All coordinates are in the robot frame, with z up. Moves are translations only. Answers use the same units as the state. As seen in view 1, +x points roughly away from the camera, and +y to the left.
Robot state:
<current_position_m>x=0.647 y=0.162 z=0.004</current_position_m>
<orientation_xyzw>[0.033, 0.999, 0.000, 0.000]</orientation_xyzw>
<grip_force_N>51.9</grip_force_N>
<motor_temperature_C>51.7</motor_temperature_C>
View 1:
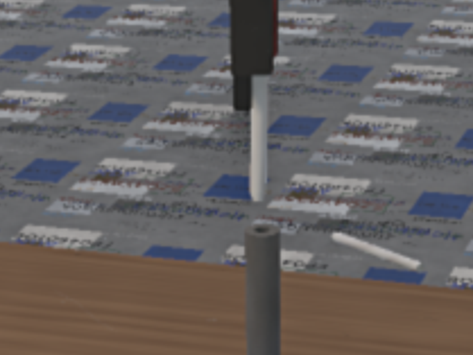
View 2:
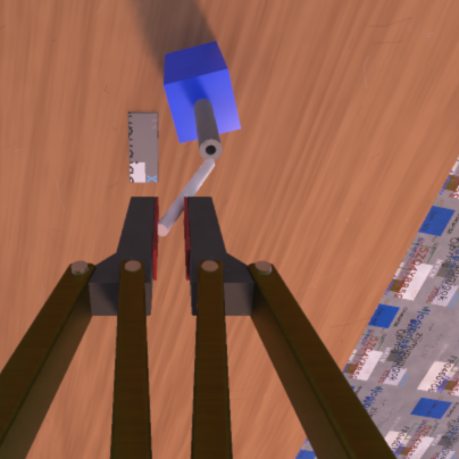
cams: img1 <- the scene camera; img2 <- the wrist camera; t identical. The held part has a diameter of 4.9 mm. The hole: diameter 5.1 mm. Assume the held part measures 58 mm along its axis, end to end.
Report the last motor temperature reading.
51.7 C
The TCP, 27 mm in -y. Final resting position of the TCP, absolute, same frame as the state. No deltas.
x=0.647 y=0.135 z=0.004
